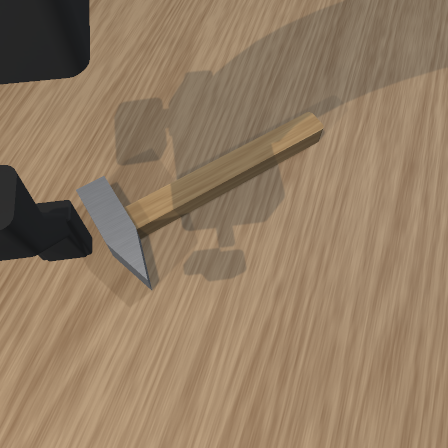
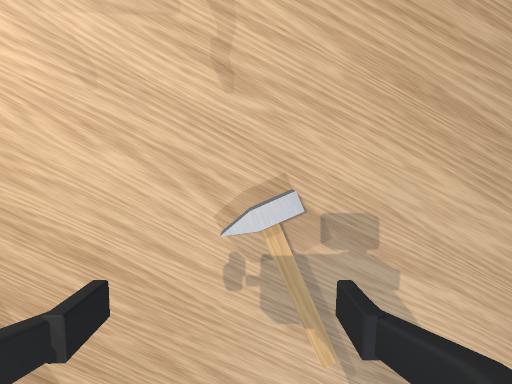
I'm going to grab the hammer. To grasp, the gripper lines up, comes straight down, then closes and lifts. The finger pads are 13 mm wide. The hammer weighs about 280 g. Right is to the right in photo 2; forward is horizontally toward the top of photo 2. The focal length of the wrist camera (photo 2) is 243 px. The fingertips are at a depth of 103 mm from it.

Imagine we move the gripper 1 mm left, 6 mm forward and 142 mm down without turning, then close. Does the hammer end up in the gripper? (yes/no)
no

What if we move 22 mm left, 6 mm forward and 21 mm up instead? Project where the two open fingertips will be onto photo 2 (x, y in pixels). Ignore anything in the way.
(3, 315) and (294, 314)

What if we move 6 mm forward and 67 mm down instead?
(164, 238) and (302, 239)

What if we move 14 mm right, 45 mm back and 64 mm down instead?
(185, 310) and (320, 309)

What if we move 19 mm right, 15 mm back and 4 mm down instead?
(161, 325) and (373, 324)

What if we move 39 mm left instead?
(14, 299) and (244, 299)

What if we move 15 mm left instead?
(73, 299) and (300, 298)
